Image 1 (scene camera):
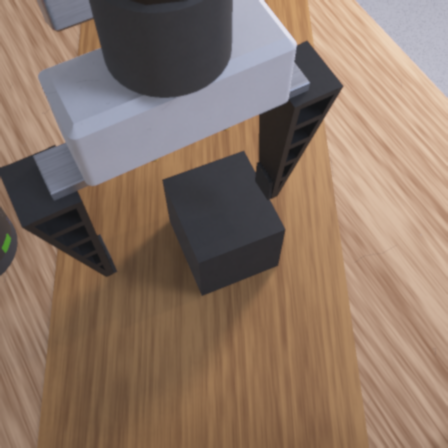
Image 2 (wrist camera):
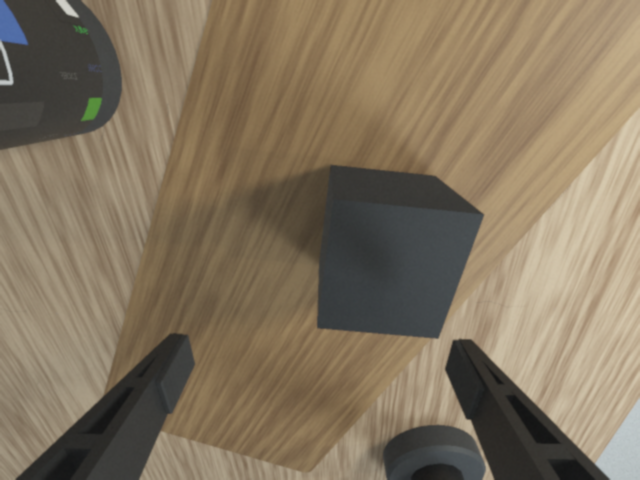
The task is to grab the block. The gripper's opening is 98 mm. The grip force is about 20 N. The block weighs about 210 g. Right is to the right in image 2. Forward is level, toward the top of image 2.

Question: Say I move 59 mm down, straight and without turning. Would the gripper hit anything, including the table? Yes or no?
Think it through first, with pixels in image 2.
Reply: Path of the gripper's tip: (319, 351) to (321, 269)
Height above the table: 87 mm to 28 mm
After 28 mm, a finger hits the block at (430, 294).
Answer: Yes

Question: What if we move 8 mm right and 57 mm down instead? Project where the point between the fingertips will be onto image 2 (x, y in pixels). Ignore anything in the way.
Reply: (336, 271)

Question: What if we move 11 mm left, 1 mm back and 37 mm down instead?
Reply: (299, 295)
